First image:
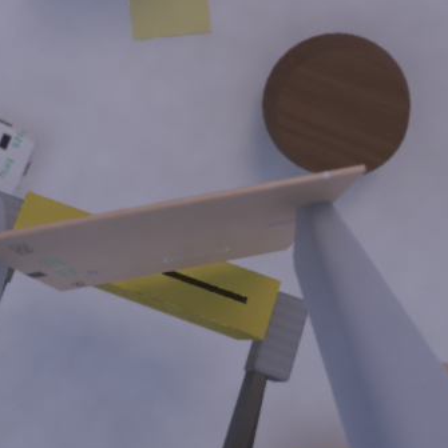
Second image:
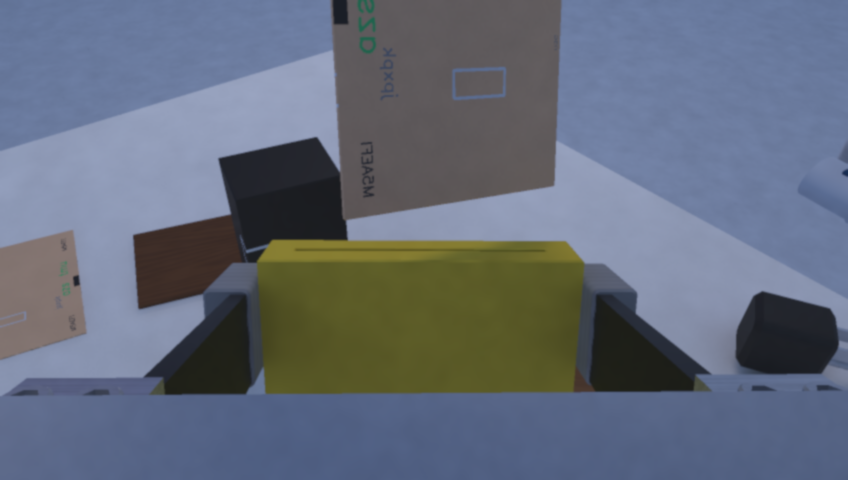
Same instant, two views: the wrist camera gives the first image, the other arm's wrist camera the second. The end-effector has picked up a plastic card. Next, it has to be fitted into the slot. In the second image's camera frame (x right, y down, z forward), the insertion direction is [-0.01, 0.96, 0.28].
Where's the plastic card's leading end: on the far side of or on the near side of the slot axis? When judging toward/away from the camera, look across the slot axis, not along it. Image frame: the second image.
far side
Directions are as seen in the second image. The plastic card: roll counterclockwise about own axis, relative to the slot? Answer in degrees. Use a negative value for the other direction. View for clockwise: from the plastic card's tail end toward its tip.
30
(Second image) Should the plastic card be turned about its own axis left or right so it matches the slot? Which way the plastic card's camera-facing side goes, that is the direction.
left
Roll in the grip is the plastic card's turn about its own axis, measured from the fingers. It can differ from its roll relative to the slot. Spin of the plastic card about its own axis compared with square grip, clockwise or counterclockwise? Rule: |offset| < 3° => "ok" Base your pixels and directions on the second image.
counterclockwise
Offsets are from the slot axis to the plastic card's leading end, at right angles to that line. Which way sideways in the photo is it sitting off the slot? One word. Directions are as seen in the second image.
right
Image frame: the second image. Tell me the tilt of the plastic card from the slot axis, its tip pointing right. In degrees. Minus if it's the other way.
2
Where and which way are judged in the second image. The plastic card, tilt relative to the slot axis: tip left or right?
right
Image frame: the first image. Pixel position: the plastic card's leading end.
[173, 268]
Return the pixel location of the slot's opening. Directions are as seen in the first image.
[142, 263]
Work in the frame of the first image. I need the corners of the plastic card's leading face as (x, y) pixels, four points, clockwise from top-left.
[66, 286], [279, 247], [280, 251], [66, 290]
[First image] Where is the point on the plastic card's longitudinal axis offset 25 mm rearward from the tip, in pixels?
[171, 256]
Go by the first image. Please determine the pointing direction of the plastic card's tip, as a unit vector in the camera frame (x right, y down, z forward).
[0.05, 0.29, 0.96]
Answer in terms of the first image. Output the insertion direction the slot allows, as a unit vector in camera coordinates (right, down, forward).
[0.02, 0.28, 0.96]
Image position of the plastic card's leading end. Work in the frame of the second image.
[459, 201]
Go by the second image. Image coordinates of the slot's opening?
[421, 249]
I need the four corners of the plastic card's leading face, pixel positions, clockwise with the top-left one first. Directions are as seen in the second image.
[349, 218], [547, 186], [550, 187], [351, 219]
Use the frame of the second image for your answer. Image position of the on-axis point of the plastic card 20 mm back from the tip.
[458, 106]
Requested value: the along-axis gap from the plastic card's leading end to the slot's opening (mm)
10.8
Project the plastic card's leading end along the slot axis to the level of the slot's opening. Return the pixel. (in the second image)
[457, 249]
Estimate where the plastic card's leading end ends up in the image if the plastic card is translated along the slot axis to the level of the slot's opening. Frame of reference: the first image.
[172, 272]
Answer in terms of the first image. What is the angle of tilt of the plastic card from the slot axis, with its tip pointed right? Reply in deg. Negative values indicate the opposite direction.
2
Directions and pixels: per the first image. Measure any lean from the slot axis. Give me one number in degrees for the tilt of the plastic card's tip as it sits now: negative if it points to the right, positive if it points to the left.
-2°
